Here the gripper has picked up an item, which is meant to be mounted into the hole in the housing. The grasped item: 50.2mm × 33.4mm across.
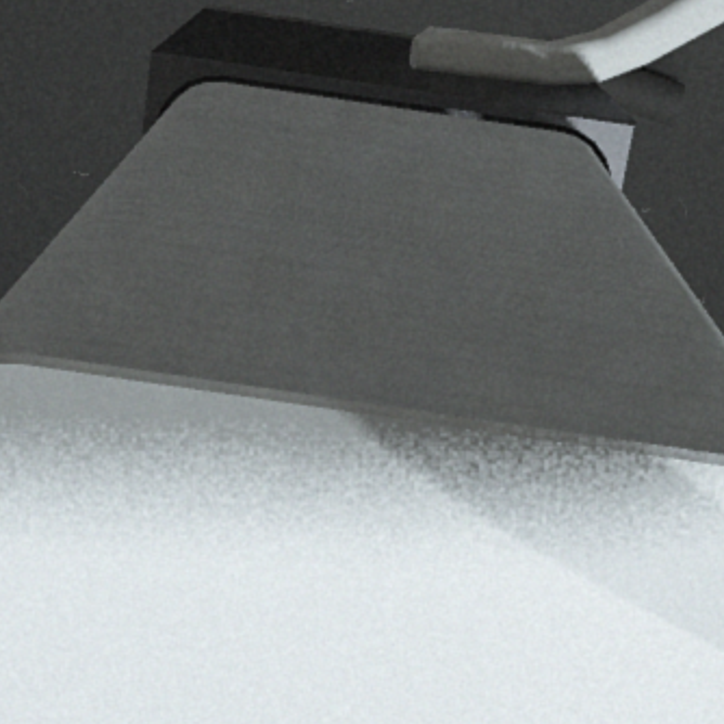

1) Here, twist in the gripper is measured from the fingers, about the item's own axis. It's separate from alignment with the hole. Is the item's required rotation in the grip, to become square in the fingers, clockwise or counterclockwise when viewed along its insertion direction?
Counterclockwise
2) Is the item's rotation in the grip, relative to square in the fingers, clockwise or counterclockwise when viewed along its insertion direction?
Clockwise
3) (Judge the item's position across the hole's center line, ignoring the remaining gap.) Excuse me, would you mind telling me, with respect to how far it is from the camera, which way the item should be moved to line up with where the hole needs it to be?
Farther from the camera
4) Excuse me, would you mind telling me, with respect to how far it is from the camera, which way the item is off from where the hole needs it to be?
Too near the camera
